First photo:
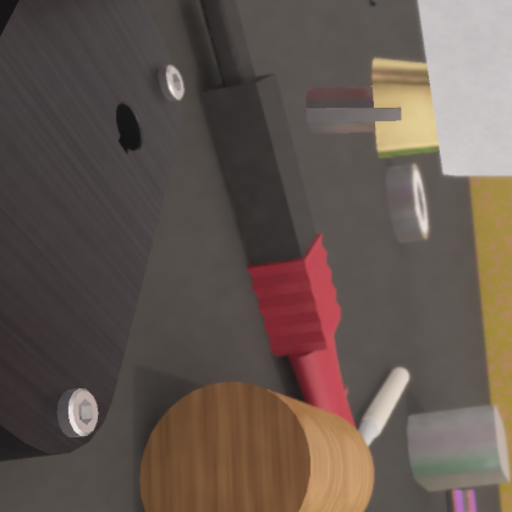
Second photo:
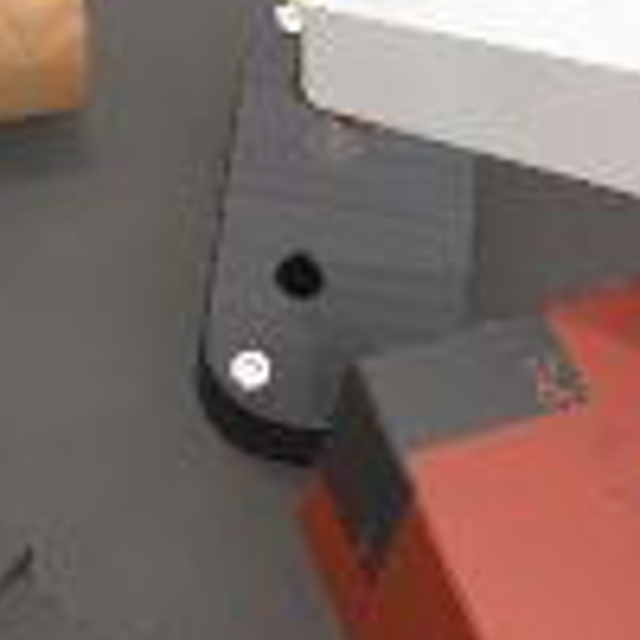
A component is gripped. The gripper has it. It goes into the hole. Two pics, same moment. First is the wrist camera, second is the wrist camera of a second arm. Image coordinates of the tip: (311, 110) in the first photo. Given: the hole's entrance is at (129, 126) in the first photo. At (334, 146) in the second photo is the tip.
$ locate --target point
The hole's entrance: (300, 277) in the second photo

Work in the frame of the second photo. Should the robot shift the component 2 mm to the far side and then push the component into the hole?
No. That move goes the wrong way. Swing the component's tail end 7.3° right and 3.2° to the near side, pivoting on its tip. Roll it 28.3° counterclockwise, as seen from its tail end. Shift the component 2 mm to the near side. Then guide it straight in.
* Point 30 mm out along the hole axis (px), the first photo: (374, 87)
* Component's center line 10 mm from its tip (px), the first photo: (397, 109)
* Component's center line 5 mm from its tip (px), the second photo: (337, 116)
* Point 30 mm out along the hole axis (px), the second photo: (345, 122)
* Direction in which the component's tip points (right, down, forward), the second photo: [0.05, 0.72, 0.69]
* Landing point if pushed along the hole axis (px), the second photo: (301, 261)
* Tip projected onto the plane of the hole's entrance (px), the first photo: (125, 139)
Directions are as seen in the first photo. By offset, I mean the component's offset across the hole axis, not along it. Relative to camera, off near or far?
Near
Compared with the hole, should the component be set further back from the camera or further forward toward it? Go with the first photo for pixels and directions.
Further back
